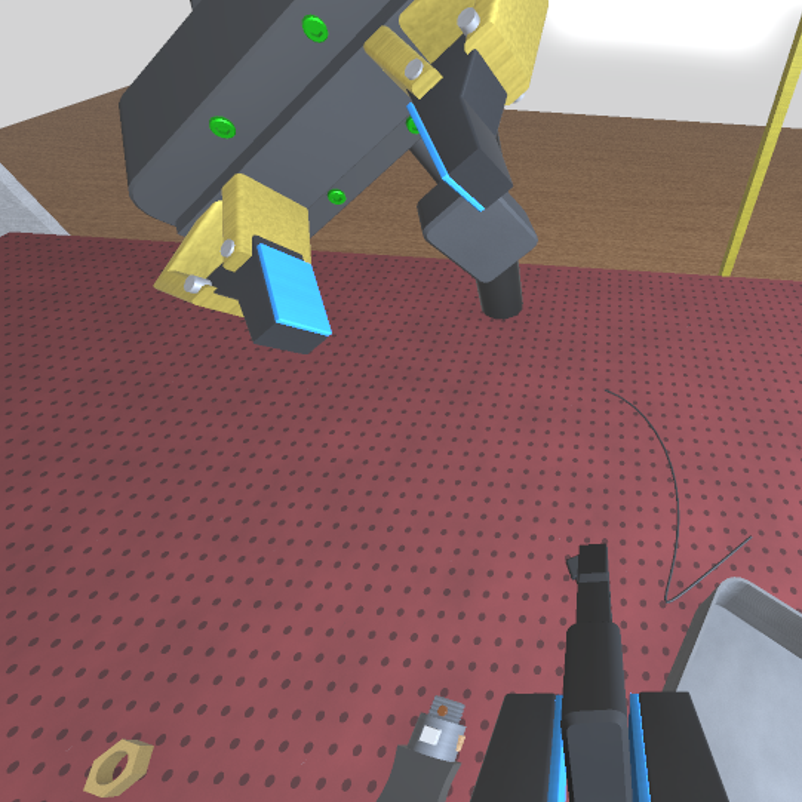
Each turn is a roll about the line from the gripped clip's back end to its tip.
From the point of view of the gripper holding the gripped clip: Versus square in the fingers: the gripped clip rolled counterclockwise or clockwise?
counterclockwise
